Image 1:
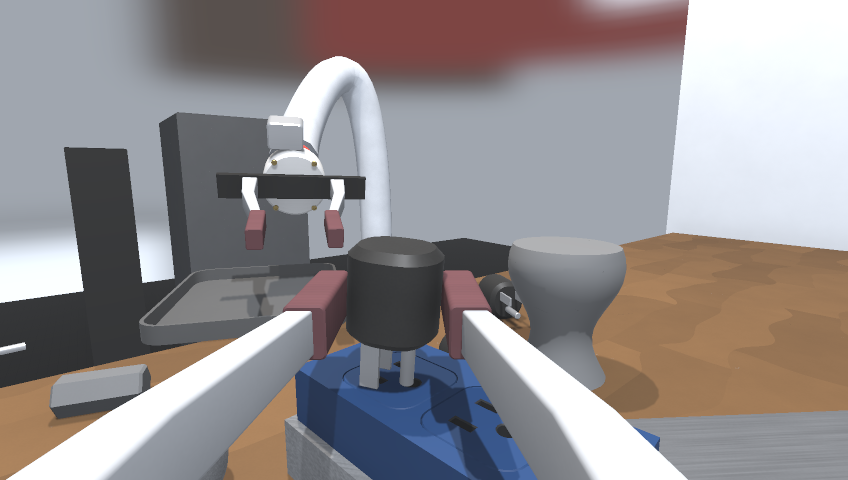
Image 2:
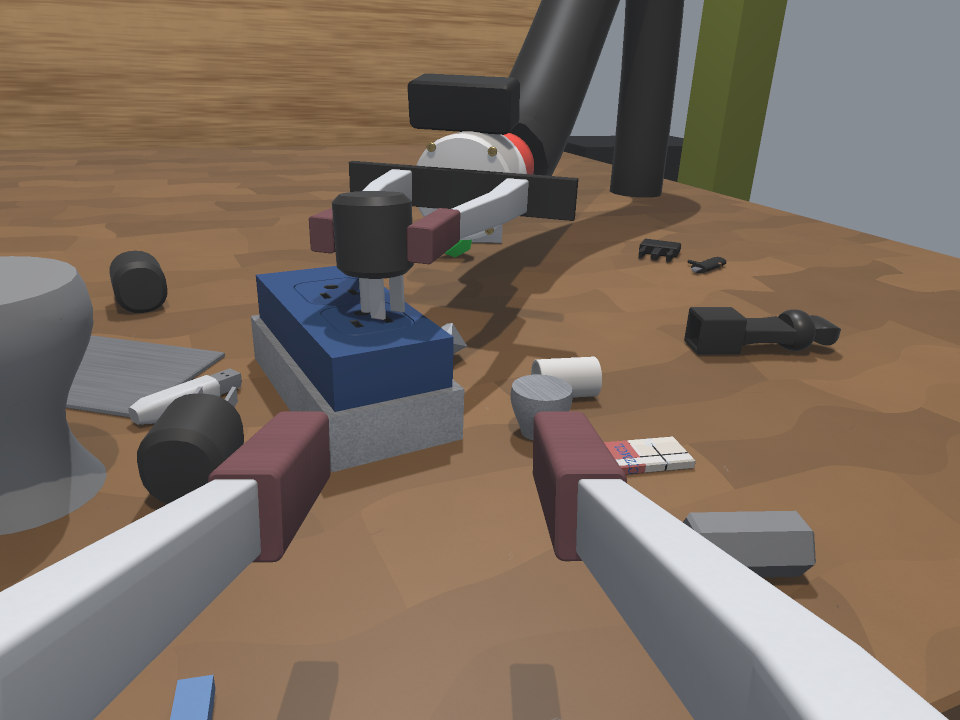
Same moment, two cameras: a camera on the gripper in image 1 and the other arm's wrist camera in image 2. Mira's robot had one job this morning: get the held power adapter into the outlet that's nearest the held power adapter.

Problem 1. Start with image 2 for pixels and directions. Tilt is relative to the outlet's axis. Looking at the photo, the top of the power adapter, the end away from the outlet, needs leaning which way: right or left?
right
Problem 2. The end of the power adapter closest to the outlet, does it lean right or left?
It leans right.
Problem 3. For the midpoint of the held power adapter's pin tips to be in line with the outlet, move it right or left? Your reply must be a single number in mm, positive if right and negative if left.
-4.6
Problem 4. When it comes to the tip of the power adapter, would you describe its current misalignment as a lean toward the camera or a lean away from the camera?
Toward
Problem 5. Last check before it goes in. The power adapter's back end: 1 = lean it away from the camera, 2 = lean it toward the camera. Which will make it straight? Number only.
2
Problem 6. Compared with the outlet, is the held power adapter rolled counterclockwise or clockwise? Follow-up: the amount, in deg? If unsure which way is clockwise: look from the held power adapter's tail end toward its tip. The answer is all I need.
Counterclockwise, 29°
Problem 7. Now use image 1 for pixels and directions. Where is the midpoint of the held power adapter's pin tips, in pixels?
(390, 380)
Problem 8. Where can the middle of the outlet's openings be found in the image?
(400, 376)
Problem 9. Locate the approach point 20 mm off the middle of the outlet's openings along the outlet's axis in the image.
(399, 322)
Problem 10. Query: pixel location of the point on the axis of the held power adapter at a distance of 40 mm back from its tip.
(396, 268)
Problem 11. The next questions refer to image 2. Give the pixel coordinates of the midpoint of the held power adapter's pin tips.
(378, 313)
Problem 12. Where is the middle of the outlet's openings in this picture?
(367, 317)
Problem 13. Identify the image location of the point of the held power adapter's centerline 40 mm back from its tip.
(372, 214)
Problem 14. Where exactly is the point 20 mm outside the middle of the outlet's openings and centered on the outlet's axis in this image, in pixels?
(365, 269)
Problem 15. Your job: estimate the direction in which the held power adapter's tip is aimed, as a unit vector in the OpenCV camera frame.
[0.01, 0.94, 0.33]
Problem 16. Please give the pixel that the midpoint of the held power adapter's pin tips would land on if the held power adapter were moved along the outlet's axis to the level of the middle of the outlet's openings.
(378, 315)
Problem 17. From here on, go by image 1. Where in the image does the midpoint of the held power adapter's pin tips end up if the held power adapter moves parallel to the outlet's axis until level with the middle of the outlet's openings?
(390, 382)
